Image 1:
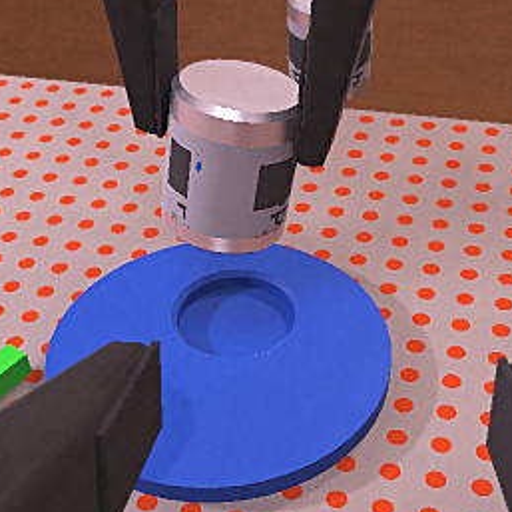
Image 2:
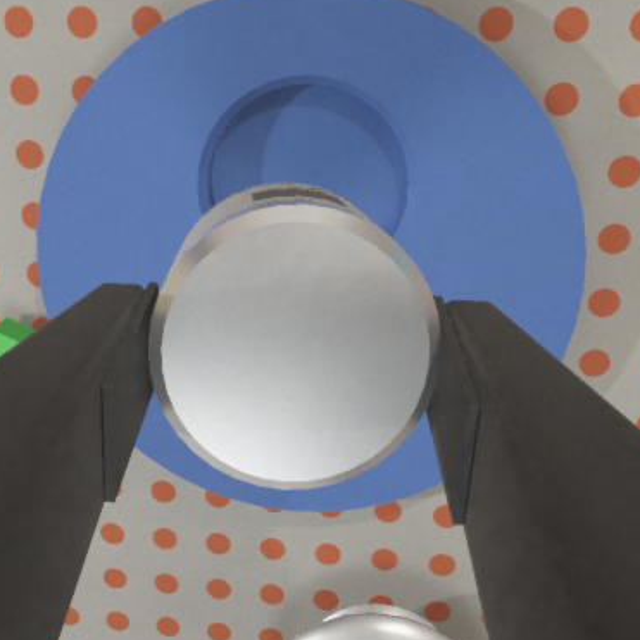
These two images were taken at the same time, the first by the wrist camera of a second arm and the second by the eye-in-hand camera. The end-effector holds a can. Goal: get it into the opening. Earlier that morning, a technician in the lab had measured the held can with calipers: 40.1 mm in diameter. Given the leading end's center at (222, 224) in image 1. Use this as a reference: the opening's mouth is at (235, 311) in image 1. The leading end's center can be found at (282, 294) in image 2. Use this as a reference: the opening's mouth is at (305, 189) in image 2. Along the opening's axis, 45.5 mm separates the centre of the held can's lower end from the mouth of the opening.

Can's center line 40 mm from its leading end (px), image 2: (292, 345)
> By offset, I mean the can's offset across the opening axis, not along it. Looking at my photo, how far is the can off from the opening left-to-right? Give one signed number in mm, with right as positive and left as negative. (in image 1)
-2.1 mm
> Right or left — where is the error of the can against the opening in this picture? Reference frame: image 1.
Left
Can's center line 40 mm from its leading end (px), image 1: (238, 105)
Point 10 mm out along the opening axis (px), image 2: (300, 200)
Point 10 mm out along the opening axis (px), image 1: (233, 290)
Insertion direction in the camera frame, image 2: [0.18, -0.40, 0.90]
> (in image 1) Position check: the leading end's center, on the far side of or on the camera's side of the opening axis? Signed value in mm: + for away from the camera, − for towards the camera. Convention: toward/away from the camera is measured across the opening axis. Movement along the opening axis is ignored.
-8.1
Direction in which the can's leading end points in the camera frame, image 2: [0.03, -0.26, 0.97]
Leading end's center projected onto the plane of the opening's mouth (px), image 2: (306, 226)
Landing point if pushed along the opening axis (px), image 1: (231, 327)
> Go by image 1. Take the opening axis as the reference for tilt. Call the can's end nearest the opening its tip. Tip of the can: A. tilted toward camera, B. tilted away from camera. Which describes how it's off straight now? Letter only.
A
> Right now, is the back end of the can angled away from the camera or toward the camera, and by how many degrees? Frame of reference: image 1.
Away from the camera, 6 degrees
